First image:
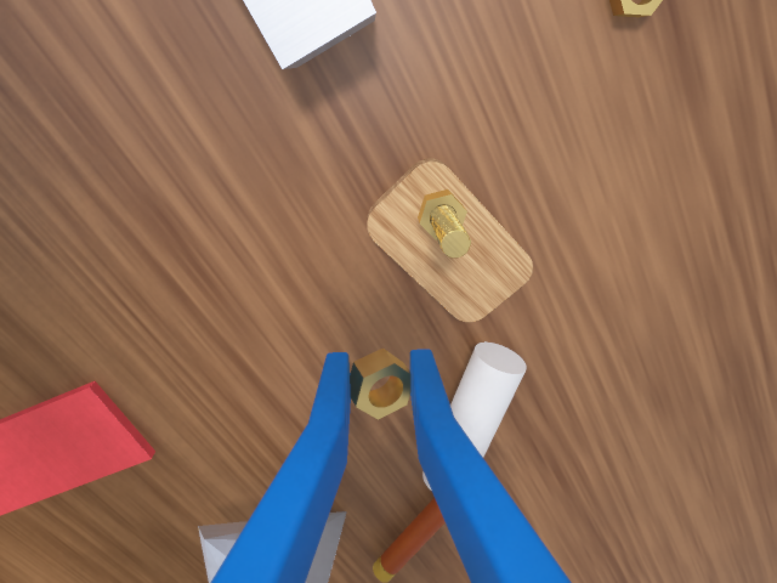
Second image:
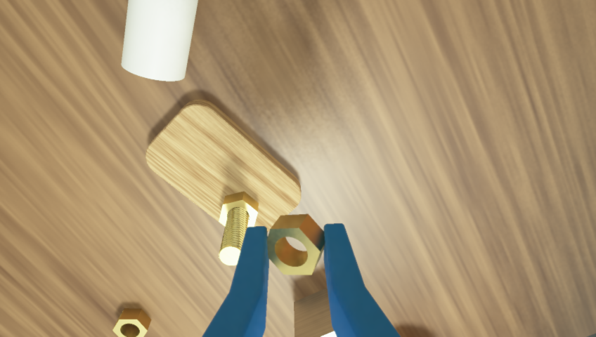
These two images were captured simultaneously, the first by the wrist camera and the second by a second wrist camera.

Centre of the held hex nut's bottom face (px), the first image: (374, 375)
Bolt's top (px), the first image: (456, 244)
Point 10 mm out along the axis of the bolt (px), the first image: (461, 256)
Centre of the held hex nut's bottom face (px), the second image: (300, 236)
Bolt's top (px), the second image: (231, 256)
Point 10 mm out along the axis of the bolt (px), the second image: (228, 272)
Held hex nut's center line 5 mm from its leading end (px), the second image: (295, 245)
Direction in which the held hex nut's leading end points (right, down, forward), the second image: [0.33, -0.40, 0.85]
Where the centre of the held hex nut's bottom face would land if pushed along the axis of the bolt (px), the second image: (298, 190)
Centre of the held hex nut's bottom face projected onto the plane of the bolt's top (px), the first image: (373, 324)
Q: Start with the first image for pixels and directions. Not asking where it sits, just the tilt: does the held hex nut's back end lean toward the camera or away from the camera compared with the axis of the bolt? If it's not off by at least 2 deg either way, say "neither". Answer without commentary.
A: Away
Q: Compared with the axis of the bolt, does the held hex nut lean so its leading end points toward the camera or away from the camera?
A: Toward
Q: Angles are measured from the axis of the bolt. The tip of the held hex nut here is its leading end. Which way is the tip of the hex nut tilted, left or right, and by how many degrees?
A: Left, 20.9 degrees
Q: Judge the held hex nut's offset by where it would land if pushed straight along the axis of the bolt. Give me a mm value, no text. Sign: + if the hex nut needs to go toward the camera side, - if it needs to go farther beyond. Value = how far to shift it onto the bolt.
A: 23.2
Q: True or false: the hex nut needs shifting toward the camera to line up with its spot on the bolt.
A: True
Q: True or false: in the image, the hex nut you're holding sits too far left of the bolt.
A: True
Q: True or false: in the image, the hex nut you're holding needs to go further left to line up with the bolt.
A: False
